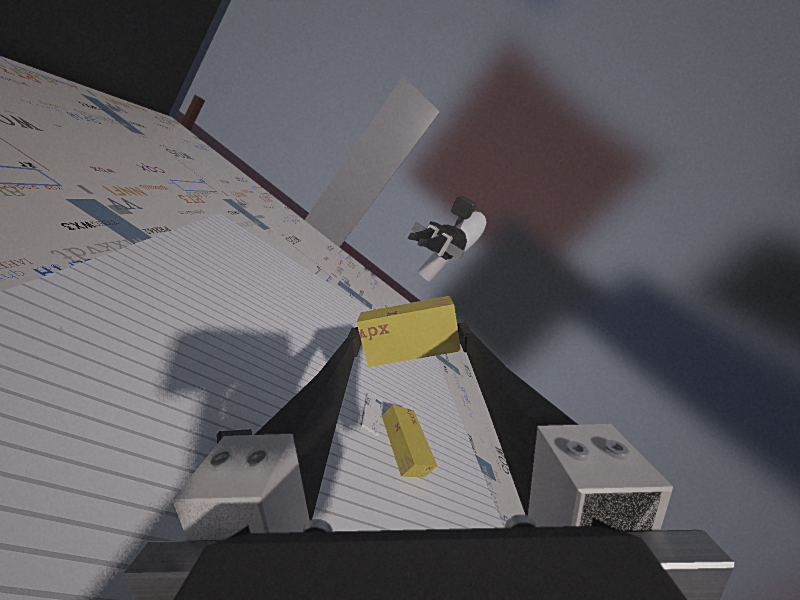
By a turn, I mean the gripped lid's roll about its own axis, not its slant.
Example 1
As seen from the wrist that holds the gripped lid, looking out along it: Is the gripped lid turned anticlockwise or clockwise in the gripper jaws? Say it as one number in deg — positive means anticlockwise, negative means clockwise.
8
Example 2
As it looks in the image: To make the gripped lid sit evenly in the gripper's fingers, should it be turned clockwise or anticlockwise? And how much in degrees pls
8 degrees clockwise
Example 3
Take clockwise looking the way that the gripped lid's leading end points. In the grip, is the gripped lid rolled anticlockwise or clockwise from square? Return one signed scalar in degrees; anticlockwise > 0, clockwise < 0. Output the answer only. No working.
8
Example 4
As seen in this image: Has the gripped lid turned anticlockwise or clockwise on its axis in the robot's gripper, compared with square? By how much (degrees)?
8 degrees anticlockwise
